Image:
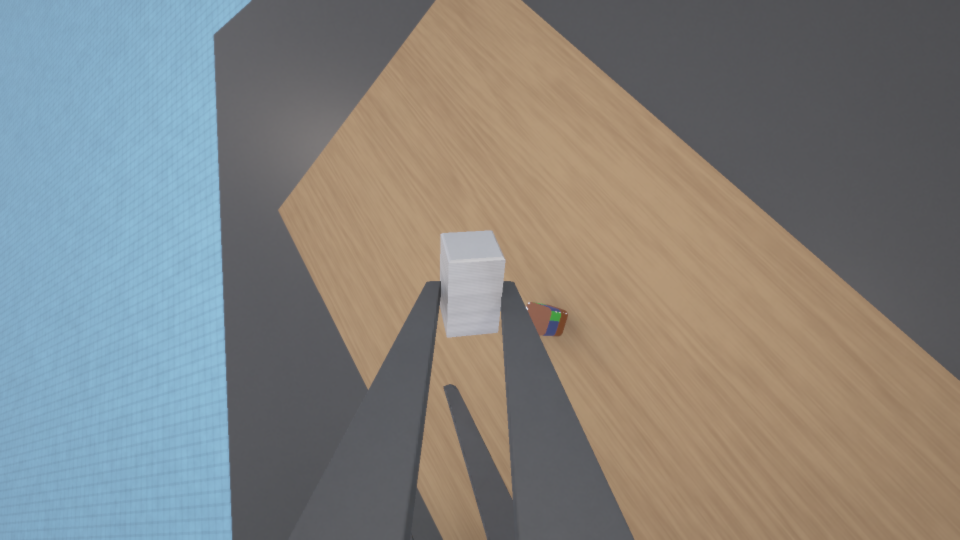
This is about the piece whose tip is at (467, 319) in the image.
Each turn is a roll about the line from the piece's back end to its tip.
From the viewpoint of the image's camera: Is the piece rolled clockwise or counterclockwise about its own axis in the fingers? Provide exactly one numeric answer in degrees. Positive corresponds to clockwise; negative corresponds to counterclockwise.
-12
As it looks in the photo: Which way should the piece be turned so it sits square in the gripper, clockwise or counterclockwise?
Clockwise
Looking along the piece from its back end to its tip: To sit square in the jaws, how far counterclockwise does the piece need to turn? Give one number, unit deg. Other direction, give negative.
-12
